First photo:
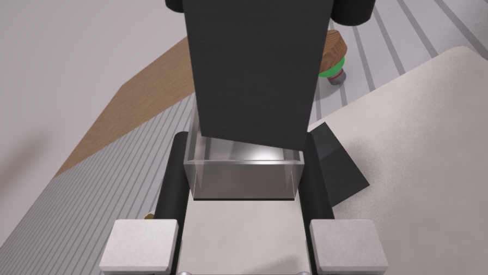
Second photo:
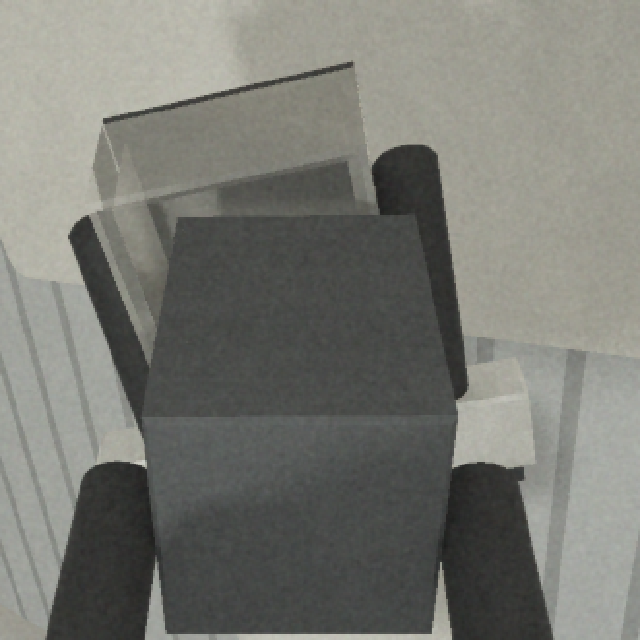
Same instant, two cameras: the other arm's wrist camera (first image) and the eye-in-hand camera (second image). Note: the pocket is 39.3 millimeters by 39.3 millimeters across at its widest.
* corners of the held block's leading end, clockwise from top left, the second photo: (183, 219), (409, 217), (396, 404), (196, 405)
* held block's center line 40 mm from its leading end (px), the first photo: (264, 13)
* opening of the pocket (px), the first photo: (243, 119)
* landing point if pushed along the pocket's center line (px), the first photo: (259, 123)
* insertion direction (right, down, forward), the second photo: [-0.01, -0.71, 0.70]
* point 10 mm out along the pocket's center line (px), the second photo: (256, 326)
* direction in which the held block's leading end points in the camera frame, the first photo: [0.00, 0.71, 0.70]

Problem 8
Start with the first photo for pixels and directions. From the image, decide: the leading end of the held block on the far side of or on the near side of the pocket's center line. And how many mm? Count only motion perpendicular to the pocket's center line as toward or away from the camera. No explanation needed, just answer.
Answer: near side, 2.0 mm

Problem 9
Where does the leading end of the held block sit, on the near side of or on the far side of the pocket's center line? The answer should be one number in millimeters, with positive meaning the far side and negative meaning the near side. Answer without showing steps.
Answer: -2.0

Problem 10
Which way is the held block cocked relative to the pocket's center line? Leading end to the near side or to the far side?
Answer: near side

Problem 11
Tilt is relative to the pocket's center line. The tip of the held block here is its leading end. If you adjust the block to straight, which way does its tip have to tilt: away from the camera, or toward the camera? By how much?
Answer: Away from the camera, 6 degrees
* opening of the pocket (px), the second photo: (256, 292)
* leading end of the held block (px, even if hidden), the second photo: (296, 317)

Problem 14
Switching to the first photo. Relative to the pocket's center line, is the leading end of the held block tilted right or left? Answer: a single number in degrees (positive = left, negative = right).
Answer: 0

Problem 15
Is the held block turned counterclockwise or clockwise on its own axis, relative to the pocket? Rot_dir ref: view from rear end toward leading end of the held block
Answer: clockwise

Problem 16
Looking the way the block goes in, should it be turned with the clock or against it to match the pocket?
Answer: Against it
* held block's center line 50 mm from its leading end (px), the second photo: (298, 508)
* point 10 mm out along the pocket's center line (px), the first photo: (243, 102)
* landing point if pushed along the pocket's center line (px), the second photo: (295, 295)
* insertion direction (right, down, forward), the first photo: [0.00, 0.63, 0.77]

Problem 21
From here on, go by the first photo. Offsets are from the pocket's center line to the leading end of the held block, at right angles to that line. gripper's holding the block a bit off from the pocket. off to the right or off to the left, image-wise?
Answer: to the right

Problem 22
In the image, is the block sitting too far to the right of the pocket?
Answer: Yes
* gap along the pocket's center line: 6.5 mm
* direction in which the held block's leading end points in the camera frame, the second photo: [0.01, -0.63, 0.77]
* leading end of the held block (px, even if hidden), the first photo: (259, 112)

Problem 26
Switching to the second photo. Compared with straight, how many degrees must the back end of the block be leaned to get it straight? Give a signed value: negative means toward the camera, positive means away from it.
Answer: +6°

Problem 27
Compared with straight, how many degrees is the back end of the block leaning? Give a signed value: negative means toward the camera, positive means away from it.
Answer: -6°

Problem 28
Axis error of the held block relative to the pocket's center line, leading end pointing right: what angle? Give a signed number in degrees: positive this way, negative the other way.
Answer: 1
